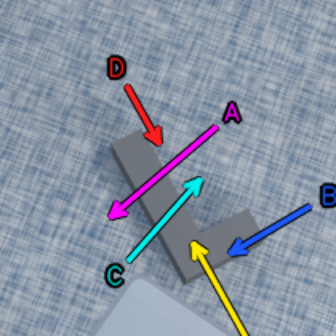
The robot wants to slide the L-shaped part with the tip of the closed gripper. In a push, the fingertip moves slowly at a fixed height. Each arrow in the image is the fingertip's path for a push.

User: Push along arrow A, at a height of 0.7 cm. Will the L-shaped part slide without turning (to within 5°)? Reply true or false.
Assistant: false
